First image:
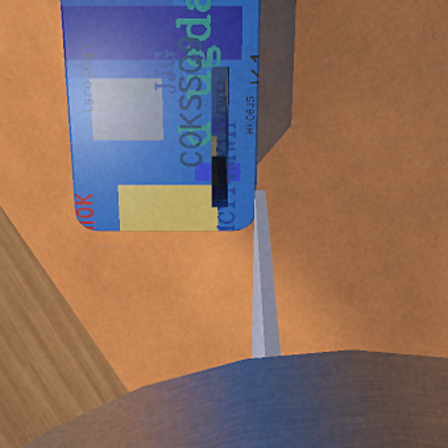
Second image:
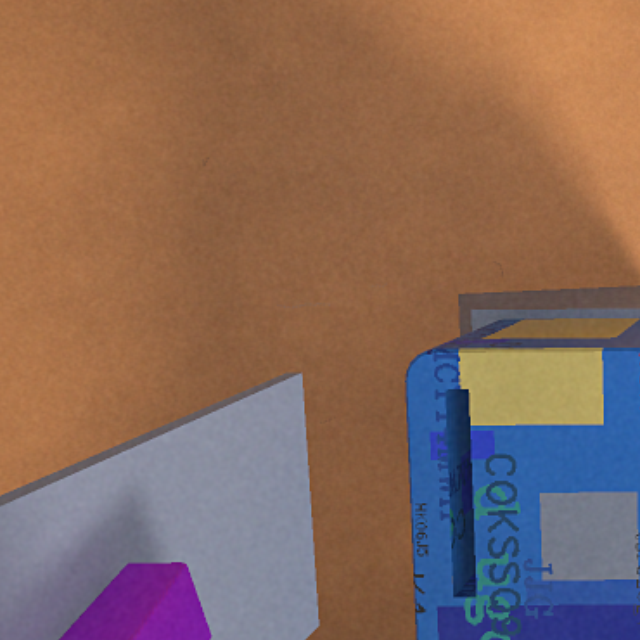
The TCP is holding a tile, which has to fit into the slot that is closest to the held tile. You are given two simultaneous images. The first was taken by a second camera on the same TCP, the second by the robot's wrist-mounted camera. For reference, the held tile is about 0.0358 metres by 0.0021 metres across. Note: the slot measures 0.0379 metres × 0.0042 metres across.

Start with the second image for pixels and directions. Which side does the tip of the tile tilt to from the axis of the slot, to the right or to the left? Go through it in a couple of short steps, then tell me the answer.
Tip at (303,500)
20 mm back along its center line: (221,559)
If it were straight, that would be at (216,554)
The difference has a component of 5.0 px to the right
At about 8.62 px/mm, that's 5.0 / 8.62 = 0.6 mm
Its tail end leans asin(0.6 / 20) = 2° that way, so its tip points to the left
Final answer: left
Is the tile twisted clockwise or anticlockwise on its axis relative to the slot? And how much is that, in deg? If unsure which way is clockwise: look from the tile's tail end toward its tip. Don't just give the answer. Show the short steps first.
Across its tip, its midline runs from (294,372) to (312,625)
Matched to the slot, that would run from (294,372) to (312,625)
So it's rolled about 0°
Final answer: 0°
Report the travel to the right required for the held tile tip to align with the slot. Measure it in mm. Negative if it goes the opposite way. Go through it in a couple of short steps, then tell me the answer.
Tip at (303,500), slot at (461,494)
Gap along the axis ≈ 39.5 mm
Pushed straight in, it lands at (417,430)
Its miss has a component of 41.8 px to the left
Scale that way ≈ 5.65 px/mm
Offset = 41.8 / 5.65 = 7.4 mm
Final answer: 7.4
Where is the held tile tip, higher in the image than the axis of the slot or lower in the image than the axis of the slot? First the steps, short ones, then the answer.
Tip at (303,500), slot at (461,494)
Gap along the axis ≈ 39.5 mm
Pushed straight in, it lands at (417,430)
Its miss has a component of 63.8 px toward the top of the picture
Scale that way ≈ 5.52 px/mm
Offset = 63.8 / 5.52 = 11.6 mm
Final answer: higher
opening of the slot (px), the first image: (220,139)
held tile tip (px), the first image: (258,270)
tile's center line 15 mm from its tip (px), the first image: (260,314)
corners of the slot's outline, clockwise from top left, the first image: (211,66), (229,66), (228,207), (211,207)
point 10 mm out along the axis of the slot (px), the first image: (220,156)
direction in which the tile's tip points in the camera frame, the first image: [0.03, -0.31, 0.95]
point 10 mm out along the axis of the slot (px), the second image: (440,512)
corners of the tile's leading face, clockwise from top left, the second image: (287,372), (302,372), (319,624), (304,625)
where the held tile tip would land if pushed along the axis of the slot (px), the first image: (248,181)
